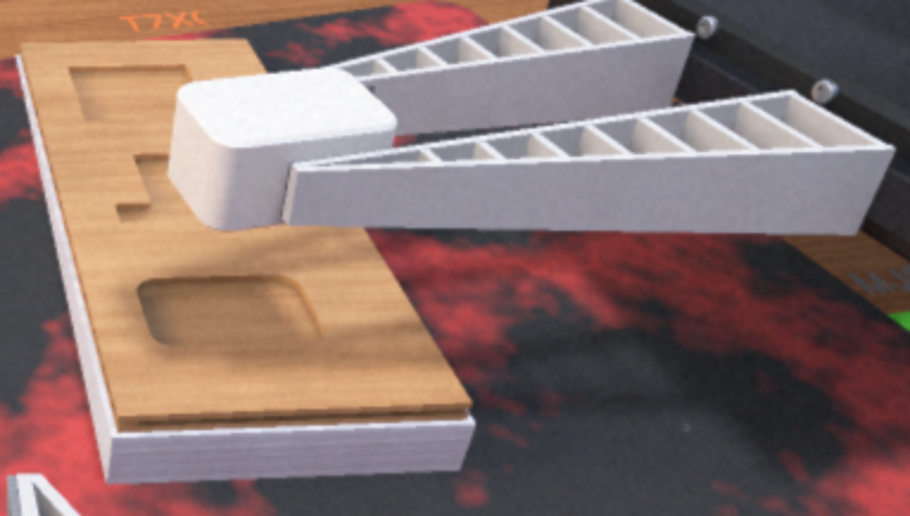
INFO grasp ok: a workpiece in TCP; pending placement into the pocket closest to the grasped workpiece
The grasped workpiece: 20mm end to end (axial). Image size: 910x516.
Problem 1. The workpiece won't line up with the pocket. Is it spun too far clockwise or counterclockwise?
It's spun 9.9° too far counterclockwise.

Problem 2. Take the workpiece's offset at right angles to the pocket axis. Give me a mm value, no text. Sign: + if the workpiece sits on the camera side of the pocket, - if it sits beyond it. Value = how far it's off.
13.4

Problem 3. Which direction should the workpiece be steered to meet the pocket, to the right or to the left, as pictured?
It should be steered to the left.

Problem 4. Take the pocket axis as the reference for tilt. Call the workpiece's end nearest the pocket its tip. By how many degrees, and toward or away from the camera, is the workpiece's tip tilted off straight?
1.7 degrees, away from the camera.
